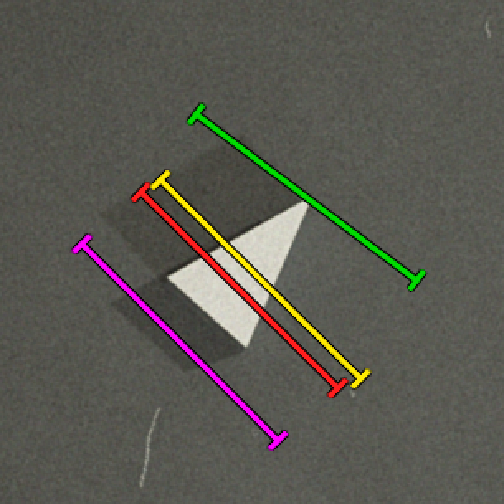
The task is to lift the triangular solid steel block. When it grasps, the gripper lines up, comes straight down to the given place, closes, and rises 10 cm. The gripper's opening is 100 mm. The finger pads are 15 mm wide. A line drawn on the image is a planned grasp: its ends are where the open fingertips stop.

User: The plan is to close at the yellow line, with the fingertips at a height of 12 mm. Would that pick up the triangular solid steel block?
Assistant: Yes.
